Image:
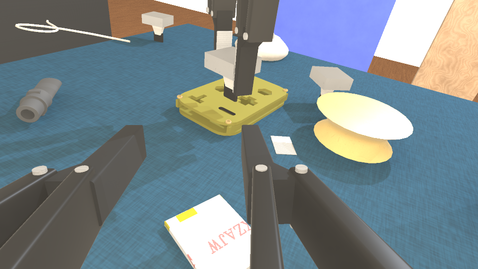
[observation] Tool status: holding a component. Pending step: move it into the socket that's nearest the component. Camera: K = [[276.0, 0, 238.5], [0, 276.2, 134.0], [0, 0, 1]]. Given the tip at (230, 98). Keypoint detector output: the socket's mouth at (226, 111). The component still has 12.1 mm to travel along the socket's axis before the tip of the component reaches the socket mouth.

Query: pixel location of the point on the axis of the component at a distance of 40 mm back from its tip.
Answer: (233, 56)
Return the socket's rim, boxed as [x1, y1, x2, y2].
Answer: [218, 106, 235, 115]
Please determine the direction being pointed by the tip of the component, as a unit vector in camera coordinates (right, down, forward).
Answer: [-0.08, 0.83, 0.55]
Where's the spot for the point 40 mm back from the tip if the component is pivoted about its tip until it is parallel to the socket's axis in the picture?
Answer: (235, 56)
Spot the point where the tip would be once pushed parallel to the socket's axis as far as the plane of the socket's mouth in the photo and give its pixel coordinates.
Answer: (228, 109)
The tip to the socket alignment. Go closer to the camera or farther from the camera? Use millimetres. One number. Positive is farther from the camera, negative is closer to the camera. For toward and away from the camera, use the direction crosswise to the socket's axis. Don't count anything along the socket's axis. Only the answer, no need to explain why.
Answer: -2.8
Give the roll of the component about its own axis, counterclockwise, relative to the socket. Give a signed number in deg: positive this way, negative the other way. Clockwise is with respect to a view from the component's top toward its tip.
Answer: -8
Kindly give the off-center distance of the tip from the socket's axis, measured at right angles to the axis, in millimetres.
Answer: 3.2 mm
